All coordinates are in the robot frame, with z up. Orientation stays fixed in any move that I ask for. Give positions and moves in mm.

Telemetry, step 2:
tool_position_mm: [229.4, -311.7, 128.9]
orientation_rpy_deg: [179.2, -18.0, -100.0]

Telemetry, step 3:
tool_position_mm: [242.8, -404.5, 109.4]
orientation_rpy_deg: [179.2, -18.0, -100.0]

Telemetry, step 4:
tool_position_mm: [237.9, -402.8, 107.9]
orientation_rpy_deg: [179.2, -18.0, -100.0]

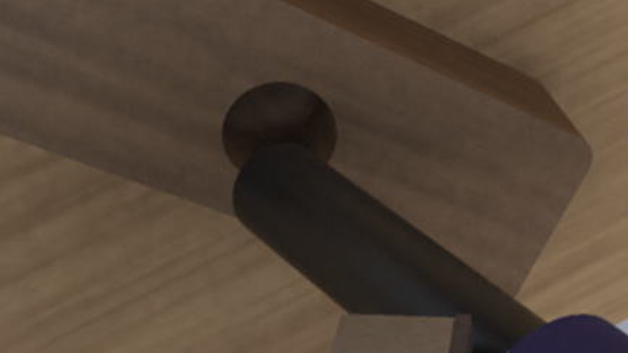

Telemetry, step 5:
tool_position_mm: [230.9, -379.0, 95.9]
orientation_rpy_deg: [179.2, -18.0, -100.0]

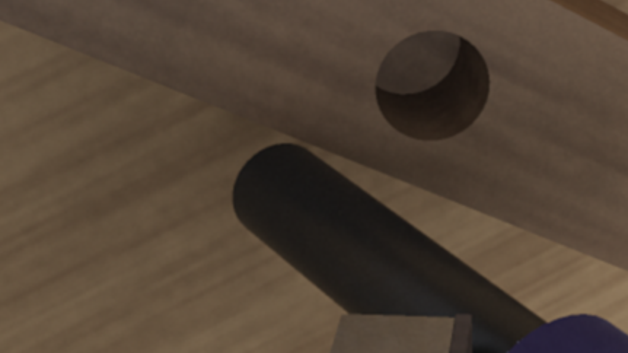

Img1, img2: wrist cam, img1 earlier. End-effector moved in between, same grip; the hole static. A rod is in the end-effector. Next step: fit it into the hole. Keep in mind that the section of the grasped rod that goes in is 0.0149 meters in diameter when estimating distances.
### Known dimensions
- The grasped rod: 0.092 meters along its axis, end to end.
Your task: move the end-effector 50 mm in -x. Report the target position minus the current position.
[-50.0, 0.0, 0.0]

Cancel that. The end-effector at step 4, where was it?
[237.9, -402.8, 107.9]
